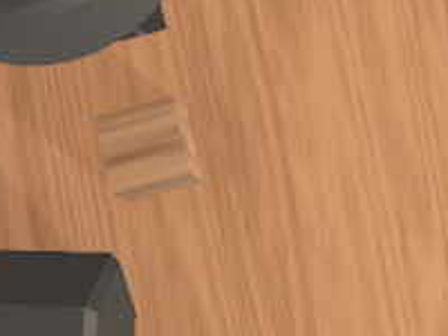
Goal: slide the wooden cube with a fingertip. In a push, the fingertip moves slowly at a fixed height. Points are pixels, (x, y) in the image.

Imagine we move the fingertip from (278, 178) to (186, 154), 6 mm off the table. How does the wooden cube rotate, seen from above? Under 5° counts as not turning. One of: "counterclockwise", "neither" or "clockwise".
neither
